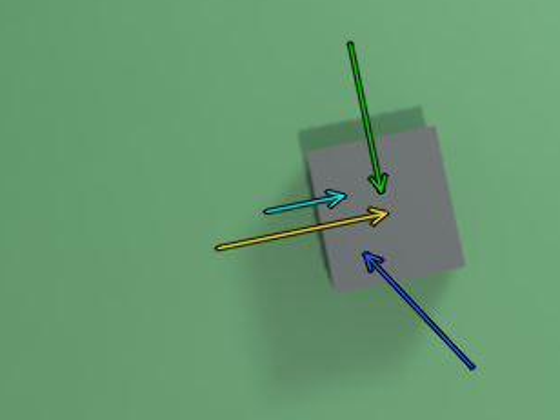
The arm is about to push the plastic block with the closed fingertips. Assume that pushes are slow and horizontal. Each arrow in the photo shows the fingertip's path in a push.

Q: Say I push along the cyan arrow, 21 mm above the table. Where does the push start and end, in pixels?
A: From (266, 211) to (343, 196)

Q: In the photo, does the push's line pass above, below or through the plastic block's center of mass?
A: Above it

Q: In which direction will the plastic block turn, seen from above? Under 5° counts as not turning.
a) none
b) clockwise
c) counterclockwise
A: b
